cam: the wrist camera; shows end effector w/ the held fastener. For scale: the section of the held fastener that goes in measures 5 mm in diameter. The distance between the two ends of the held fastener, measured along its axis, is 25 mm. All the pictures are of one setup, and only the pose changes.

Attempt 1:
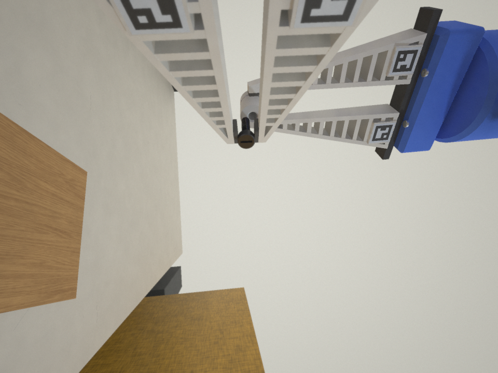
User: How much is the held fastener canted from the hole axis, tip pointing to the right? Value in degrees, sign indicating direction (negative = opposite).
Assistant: 0.0
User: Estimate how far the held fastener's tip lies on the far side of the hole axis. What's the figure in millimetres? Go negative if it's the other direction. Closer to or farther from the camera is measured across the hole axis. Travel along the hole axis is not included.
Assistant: 2
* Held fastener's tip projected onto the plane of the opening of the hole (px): (245, 120)
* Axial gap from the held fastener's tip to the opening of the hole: 0 mm

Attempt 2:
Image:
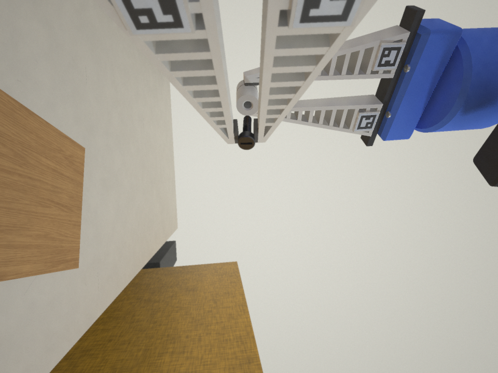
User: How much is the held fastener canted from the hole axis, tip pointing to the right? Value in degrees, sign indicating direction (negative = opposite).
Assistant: 2.7
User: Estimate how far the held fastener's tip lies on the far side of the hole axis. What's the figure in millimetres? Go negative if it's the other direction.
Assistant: -1
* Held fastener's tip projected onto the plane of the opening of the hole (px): (246, 104)
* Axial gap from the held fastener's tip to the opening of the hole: 19 mm

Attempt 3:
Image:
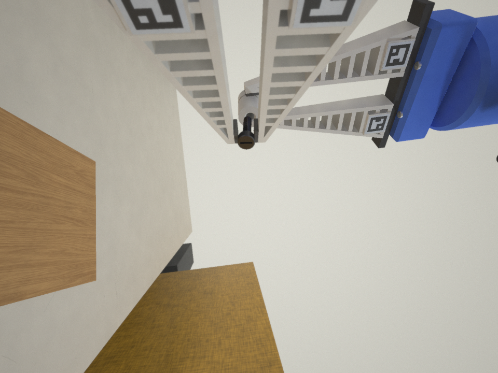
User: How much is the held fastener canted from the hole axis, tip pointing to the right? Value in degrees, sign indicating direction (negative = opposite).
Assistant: 3.5
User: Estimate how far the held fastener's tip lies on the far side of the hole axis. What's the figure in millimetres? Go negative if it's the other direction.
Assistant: -3
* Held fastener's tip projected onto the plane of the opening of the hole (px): (247, 113)
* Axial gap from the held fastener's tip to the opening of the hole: 7 mm

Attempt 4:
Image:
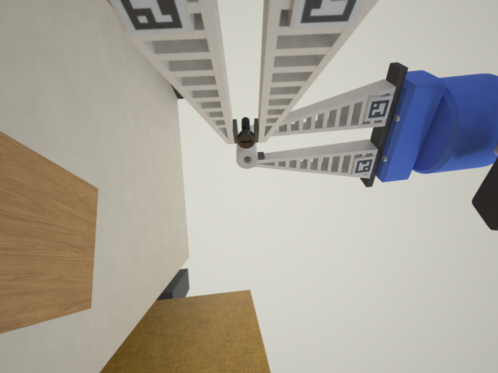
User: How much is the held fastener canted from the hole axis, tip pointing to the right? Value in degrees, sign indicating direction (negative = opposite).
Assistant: 0.0
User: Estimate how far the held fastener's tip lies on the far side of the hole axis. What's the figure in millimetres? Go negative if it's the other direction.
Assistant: -32
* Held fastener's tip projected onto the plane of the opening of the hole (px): (245, 117)
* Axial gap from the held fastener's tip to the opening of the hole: 4 mm
